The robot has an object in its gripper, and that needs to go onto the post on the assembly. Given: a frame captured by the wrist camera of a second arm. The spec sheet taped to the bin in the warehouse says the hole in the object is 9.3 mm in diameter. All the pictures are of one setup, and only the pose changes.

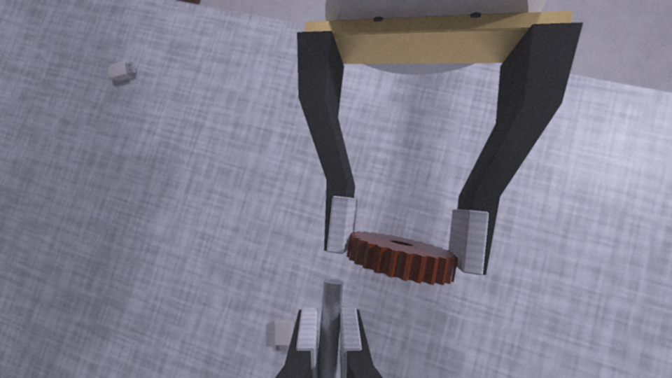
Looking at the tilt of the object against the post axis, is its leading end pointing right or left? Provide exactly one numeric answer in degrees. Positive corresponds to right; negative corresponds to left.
-6
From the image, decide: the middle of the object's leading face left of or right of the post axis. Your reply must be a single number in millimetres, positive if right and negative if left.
25.8
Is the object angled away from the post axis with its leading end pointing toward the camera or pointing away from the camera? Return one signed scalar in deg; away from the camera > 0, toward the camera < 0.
3
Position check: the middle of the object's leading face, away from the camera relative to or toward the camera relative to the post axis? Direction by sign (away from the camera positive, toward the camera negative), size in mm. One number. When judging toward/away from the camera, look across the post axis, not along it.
-3.4
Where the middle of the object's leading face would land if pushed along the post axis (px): (396, 290)
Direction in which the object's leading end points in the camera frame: [-0.17, 0.98, 0.02]
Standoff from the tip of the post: 10.2 mm

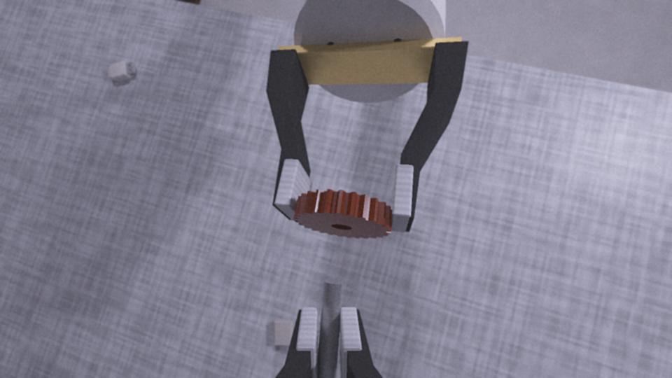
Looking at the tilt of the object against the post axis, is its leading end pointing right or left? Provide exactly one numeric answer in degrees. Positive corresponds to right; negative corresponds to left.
-3
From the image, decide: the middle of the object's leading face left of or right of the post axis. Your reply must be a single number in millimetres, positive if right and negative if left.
1.6
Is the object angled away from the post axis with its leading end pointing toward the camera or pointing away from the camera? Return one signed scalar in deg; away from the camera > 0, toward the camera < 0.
-16
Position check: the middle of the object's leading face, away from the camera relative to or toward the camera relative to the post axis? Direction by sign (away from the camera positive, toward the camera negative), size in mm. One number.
0.3
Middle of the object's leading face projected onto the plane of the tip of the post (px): (337, 281)
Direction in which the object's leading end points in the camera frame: [-0.15, 0.93, -0.34]
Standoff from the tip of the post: 23.3 mm

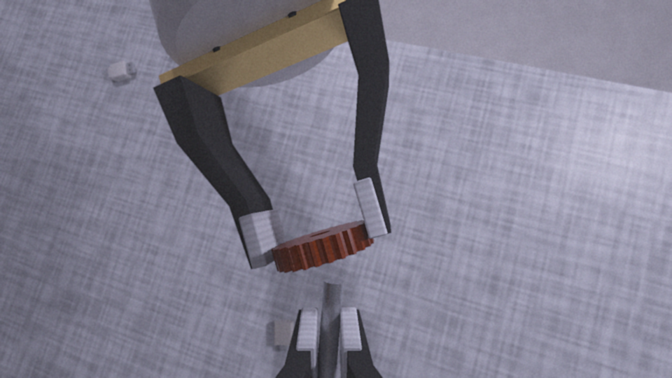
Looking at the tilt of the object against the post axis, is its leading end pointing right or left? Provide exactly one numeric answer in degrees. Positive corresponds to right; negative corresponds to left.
21
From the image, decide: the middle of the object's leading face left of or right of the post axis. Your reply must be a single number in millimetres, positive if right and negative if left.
-4.2
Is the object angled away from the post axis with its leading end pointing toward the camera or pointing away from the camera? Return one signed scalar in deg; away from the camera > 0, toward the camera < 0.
1
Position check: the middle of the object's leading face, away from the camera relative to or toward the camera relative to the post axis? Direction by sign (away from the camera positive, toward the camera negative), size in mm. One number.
-2.1
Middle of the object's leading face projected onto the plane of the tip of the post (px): (323, 281)
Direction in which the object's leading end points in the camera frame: [0.28, 0.96, -0.04]
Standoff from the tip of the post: 11.4 mm

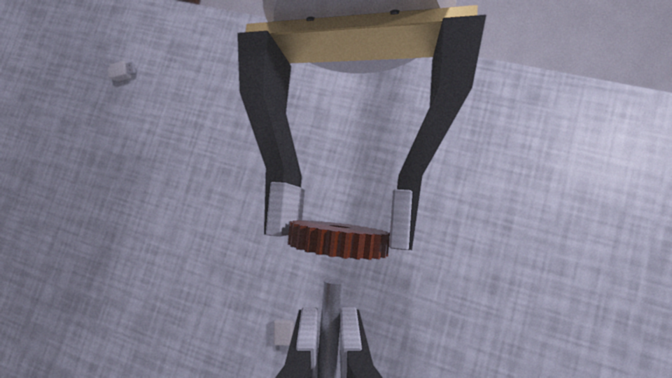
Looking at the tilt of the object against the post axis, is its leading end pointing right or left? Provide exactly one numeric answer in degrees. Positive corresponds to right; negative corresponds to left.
-2
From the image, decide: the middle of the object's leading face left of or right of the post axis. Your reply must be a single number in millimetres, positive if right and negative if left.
0.5
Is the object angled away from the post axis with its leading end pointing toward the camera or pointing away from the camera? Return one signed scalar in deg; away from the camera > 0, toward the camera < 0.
2
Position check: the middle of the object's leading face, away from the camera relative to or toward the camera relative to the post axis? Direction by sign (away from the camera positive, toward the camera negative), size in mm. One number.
-2.4
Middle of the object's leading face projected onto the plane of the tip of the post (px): (334, 282)
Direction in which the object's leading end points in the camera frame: [-0.11, 0.99, -0.03]
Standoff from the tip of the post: 14.5 mm

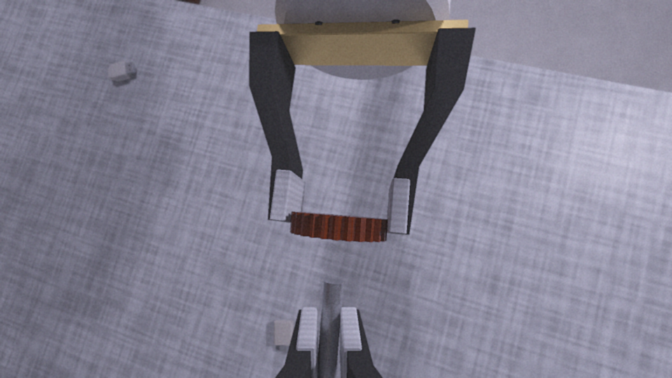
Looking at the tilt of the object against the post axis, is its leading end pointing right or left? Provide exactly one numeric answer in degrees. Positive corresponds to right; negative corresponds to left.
0
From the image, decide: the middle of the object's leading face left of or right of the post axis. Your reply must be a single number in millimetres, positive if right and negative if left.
0.3
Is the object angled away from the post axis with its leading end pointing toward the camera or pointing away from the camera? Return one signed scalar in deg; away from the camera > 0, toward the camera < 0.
0
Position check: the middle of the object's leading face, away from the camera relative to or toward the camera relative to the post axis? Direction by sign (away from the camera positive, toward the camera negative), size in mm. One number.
2.8
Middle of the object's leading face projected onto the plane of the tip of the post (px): (334, 279)
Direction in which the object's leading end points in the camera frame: [-0.08, 0.99, -0.06]
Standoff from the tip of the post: 19.2 mm

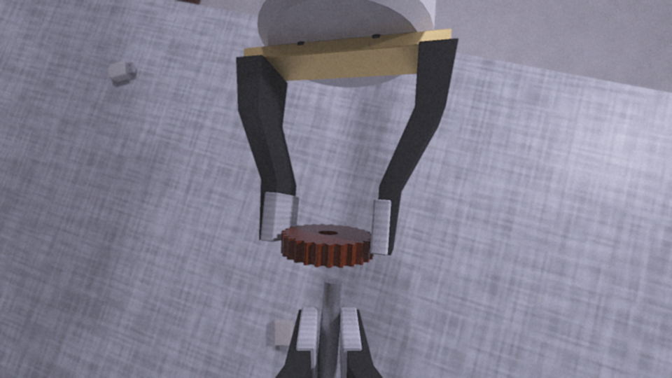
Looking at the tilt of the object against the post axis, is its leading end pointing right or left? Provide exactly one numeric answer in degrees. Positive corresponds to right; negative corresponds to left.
2
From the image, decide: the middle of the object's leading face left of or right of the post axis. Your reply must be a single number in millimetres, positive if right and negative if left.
-3.8
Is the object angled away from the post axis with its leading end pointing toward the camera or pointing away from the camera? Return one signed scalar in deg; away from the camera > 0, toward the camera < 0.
8
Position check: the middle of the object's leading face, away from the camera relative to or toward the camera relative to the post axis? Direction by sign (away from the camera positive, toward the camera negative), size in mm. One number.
8.3
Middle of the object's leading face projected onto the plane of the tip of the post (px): (325, 276)
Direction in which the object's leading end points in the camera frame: [-0.05, 1.00, 0.08]
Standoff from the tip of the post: 10.9 mm
